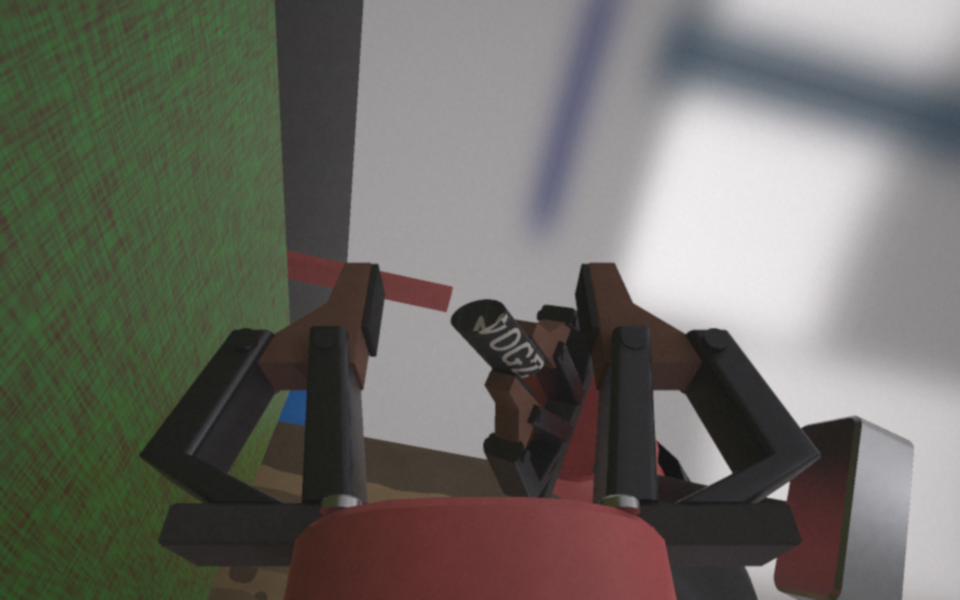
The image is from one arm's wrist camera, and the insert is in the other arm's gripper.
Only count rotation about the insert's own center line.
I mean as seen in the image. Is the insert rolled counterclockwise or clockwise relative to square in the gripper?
Counterclockwise

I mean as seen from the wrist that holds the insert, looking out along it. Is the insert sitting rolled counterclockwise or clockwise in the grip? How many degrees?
Clockwise, 18°

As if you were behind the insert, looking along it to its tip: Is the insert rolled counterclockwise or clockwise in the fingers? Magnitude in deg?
Clockwise, 18°
